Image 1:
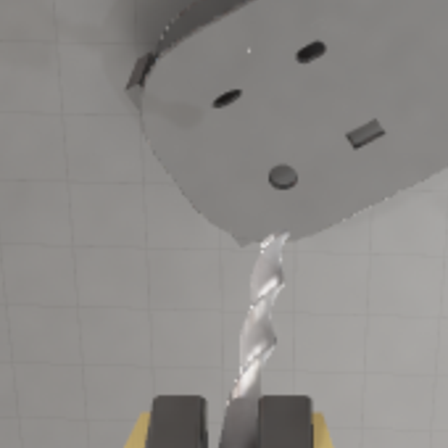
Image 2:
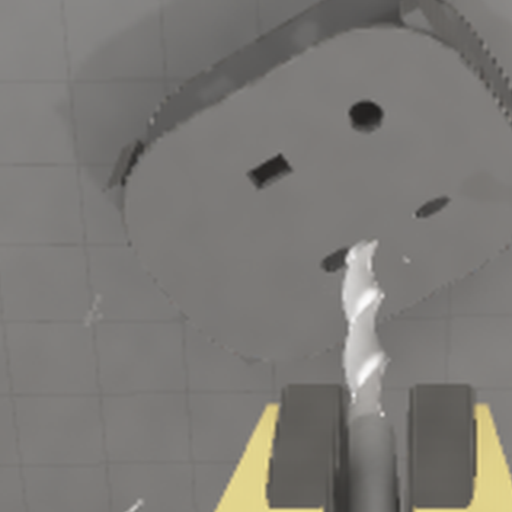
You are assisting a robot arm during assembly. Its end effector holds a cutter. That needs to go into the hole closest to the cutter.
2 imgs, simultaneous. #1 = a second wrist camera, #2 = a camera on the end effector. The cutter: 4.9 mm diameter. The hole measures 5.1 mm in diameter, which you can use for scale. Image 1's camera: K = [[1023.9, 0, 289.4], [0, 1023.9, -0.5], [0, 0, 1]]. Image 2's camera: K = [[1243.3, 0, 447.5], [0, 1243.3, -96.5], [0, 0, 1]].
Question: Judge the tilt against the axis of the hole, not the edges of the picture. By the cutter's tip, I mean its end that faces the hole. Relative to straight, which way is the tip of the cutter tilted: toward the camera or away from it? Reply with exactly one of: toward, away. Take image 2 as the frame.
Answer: away

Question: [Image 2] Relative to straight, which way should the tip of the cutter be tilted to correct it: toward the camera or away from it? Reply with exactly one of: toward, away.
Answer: toward

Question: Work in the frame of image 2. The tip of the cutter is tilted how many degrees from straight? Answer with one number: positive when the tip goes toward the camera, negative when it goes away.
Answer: -3°

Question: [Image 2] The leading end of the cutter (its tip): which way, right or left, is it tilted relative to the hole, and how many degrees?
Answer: Left, 3°

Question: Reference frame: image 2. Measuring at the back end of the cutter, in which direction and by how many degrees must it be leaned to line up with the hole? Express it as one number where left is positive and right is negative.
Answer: +3°

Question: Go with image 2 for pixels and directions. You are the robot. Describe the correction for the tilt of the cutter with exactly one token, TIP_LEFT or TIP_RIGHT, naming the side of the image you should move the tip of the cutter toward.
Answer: TIP_RIGHT

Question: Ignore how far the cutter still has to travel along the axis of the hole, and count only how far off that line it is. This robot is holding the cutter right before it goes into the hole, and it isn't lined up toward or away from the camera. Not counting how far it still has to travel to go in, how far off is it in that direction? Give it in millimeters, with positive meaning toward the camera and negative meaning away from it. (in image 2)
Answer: -4.9 mm

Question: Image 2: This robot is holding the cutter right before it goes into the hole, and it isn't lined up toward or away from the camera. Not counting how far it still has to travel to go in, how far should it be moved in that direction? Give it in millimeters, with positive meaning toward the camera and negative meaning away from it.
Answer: +4.9 mm

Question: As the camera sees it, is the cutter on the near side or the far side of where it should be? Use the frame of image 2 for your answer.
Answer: the far side
